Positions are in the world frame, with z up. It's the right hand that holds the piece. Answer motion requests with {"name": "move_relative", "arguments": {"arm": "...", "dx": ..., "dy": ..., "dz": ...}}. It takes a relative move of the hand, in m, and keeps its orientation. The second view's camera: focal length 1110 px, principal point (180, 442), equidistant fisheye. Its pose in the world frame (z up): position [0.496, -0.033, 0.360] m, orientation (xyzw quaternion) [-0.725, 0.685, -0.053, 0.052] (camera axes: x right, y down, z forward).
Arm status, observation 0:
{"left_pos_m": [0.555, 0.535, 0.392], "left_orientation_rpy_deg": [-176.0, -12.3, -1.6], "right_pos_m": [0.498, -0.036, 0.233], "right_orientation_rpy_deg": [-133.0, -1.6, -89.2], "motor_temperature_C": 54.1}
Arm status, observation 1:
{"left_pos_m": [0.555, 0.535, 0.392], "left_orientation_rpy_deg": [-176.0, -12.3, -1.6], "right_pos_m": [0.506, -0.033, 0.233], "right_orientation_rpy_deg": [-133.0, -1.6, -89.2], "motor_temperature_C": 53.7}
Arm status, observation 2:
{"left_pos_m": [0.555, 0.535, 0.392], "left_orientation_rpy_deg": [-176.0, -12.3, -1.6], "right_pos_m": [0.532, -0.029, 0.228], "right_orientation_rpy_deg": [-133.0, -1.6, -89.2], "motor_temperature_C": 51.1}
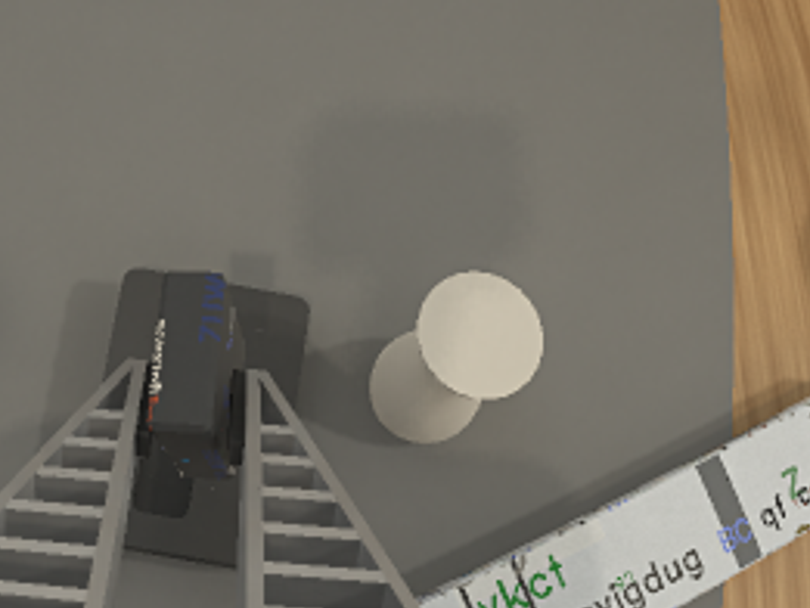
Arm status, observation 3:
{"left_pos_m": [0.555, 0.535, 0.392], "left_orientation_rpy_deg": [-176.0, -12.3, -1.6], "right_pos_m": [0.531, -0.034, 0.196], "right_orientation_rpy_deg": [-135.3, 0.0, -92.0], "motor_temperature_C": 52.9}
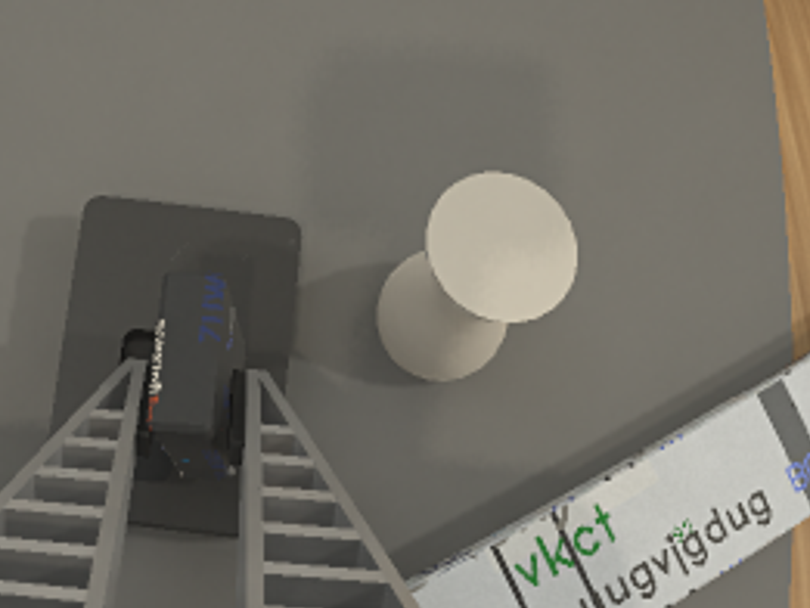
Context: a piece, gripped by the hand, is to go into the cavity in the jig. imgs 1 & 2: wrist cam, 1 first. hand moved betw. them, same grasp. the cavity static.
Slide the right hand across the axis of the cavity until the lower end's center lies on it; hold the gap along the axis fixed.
{"name": "move_relative", "arguments": {"arm": "right", "dx": 0.001, "dy": 0.011, "dz": 0.000}}
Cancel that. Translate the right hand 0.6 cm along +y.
{"name": "move_relative", "arguments": {"arm": "right", "dx": 0.000, "dy": 0.006, "dz": 0.000}}
